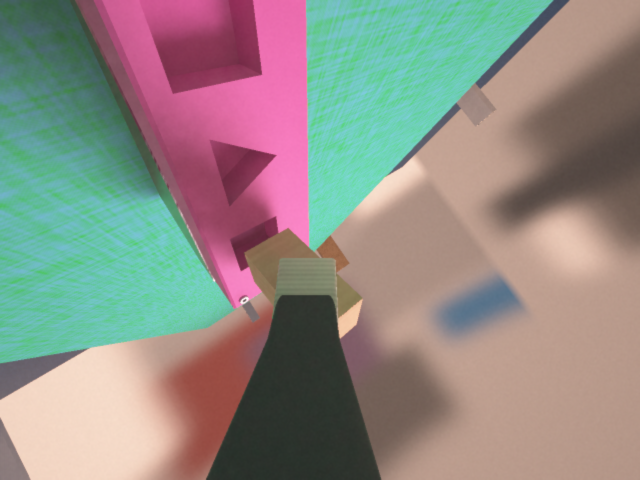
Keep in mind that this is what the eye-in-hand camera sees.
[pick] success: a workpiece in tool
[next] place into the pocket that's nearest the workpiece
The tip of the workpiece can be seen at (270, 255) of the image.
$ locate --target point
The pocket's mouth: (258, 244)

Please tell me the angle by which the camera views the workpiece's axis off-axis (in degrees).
54
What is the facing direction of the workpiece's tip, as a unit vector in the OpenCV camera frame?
[-0.64, -0.57, 0.50]
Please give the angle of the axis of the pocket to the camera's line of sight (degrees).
51
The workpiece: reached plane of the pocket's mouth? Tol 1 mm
no
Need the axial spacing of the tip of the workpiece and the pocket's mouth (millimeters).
7.8
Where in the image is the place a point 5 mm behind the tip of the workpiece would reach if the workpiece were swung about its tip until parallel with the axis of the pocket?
(277, 263)
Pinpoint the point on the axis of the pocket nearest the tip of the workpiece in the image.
(268, 255)
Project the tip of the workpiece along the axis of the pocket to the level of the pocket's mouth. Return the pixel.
(260, 244)
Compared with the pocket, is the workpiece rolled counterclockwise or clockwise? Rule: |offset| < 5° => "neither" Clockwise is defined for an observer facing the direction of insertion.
neither
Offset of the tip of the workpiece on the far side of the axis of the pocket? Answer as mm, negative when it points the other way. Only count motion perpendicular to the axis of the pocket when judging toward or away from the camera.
1.0
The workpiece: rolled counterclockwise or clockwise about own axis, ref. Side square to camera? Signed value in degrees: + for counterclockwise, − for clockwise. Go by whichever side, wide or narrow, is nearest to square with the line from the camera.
-18
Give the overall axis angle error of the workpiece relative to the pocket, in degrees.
0
